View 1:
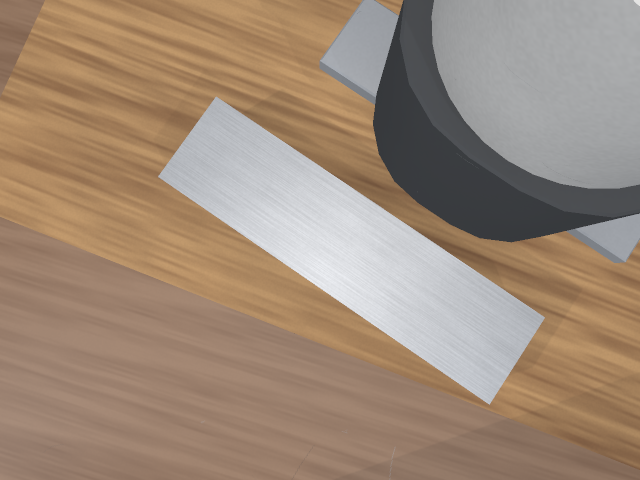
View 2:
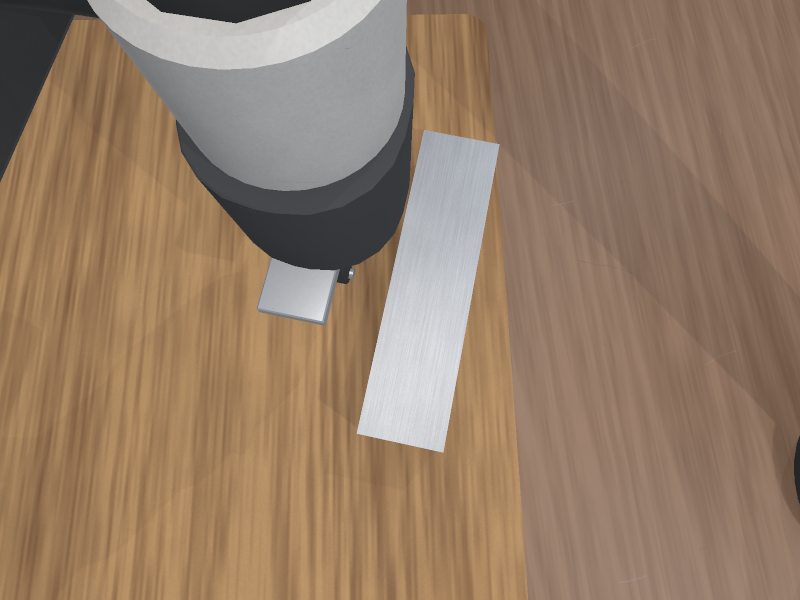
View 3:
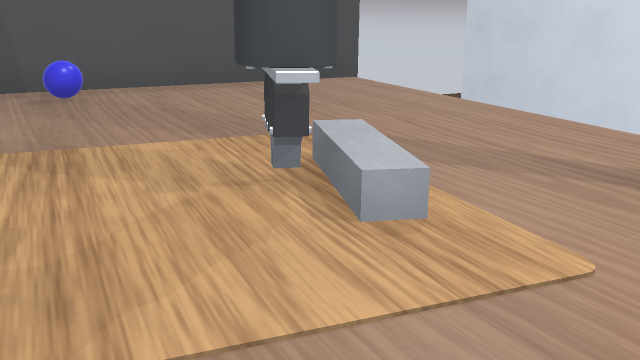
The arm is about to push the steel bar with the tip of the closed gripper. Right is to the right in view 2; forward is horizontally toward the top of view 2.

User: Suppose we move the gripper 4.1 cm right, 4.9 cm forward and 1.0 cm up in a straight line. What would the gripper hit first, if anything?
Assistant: The steel bar
